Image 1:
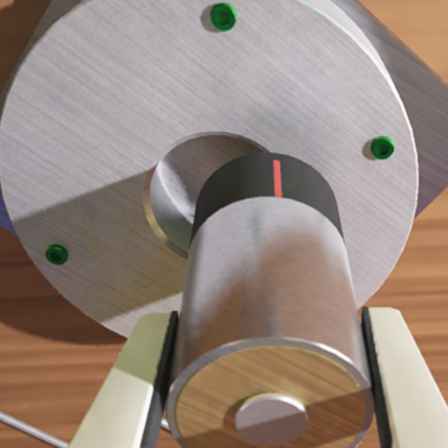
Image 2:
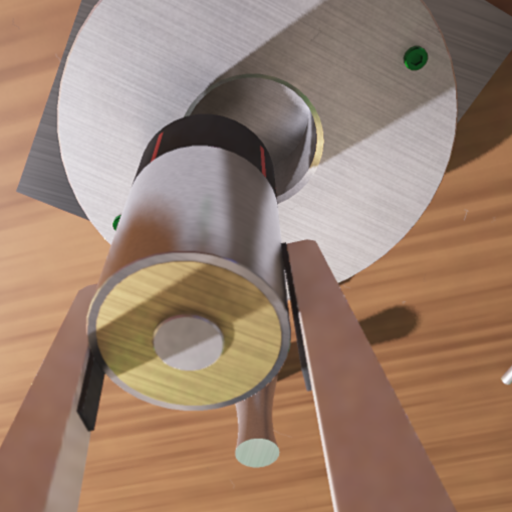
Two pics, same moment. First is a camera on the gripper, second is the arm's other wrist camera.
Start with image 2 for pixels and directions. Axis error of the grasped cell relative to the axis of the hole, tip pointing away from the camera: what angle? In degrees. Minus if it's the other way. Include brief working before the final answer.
If it were straight, the grasped cell would be seen about 27° from end-on
It's seen about 25° from end-on
Its back end leans 27 - 25 = 2° towards the camera, so its tip points away from the camera
Answer: 2

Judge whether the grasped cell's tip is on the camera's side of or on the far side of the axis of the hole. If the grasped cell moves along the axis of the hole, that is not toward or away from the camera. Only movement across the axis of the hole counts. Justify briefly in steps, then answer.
Image 2: tip at x=206, y=178, hole at x=250, y=146
Image 1: tip at x=267, y=217, hole at x=219, y=204
Let g be the gap along the axis, d the offset away from image 2's camera, and s the offset to the right in image 2
s ≈ -11.2 mm
In image 2 it looks 6.7 mm out along the axis: 0.41 g + 0.91 d + 0.08 s = 6.7
In image 1 it looks 1.2 mm out along the axis: 0.46 g - 0.89 d + 0.01 s = 1.2
Solving: g = 10.2 mm, d = 3.8 mm
Answer: Far side

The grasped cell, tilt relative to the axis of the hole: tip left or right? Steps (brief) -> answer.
Tip at x=206, y=178
50 mm back along its center line: x=193, y=299
If it were straight, that would be at x=201, y=306
The difference has a component of 7.9 px left
At about 5.66 px/mm, that's 7.9 / 5.66 = 1.4 mm
Its back end leans asin(1.4 / 50) = 2° that way, so its tip points right
Answer: Right
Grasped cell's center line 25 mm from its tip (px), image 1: x=268, y=281
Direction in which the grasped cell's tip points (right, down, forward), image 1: [-0.06, -0.62, 0.78]
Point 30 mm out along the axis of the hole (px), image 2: x=256, y=203
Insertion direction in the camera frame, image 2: [-0.01, -0.56, 0.83]
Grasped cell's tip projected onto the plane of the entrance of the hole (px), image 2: x=207, y=161
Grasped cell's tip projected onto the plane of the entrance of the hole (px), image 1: x=267, y=198

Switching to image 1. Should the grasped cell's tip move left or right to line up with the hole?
Left

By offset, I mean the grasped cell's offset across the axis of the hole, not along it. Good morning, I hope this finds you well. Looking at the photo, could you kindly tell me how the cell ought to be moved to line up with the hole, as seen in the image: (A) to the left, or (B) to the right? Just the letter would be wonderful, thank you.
A

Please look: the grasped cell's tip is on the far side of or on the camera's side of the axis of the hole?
Camera's side

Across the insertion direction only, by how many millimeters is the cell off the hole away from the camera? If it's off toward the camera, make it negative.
-3.0 mm
